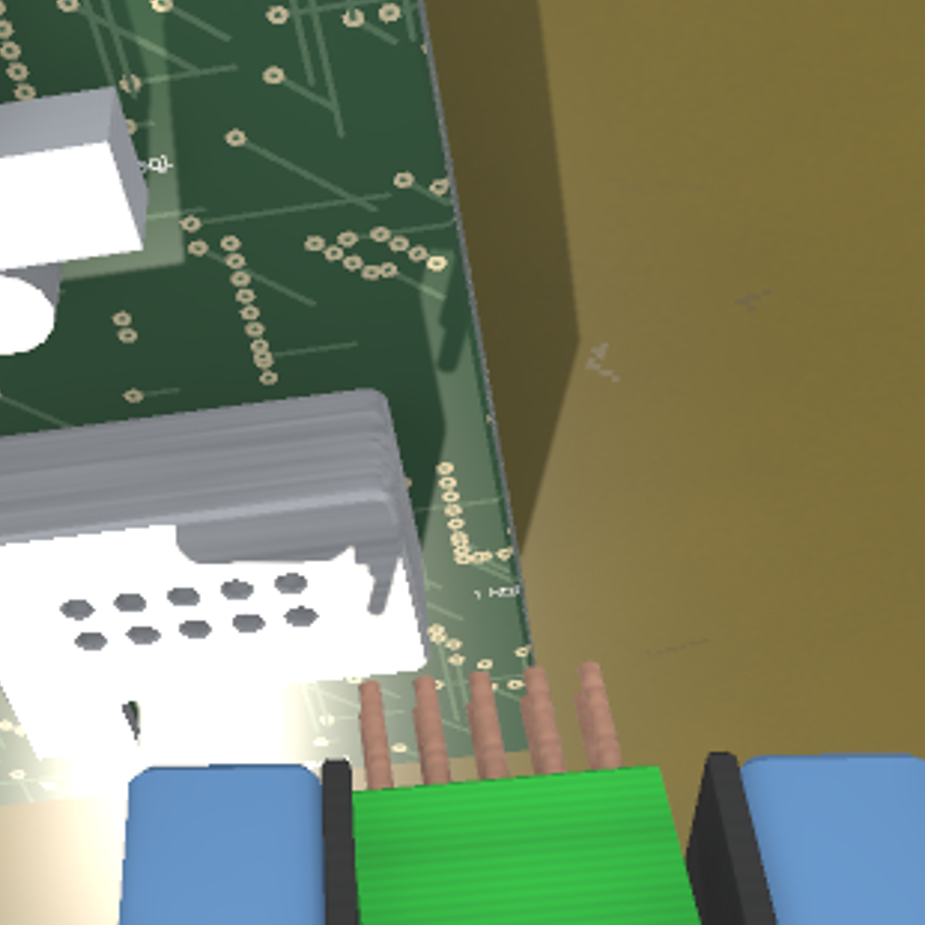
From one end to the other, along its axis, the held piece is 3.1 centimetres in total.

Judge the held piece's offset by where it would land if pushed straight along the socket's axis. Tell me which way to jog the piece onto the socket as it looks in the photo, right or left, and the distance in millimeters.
Left, 18.3 millimeters
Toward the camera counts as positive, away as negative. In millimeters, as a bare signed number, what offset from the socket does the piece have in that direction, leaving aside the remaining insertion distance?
-4.3
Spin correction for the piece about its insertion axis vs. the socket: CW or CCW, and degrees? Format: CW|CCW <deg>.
CCW 9
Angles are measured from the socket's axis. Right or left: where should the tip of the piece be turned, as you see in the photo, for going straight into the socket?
right
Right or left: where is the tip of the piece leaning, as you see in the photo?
left
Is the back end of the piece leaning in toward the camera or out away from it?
away
